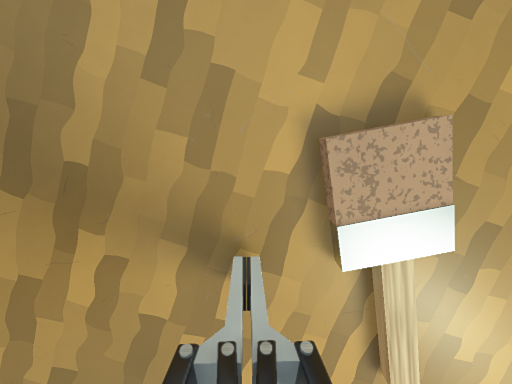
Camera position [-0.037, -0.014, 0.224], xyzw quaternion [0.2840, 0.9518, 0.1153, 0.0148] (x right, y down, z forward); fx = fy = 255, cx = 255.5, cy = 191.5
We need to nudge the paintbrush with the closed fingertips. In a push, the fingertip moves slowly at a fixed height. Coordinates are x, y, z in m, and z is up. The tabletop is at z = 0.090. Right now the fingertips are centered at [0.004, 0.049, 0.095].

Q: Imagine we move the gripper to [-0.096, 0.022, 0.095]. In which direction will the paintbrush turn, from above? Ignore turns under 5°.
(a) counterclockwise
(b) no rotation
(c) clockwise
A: c
